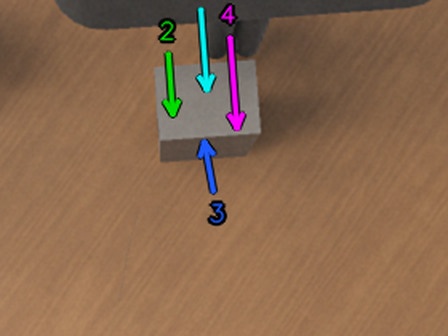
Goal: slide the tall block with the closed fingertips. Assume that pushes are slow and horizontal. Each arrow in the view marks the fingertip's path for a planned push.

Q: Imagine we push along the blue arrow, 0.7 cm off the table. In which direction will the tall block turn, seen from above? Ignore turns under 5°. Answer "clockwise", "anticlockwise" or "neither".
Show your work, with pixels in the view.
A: The push goes from (213, 191) to (204, 142).
In the view, it goes mostly up.
The center of mass is at (203, 115). Projected to the push's height, it's at (201, 126).
The push's line passes through the center of mass.
Pushing up, through the center of mass, slides it with almost no turn.
Answer: neither
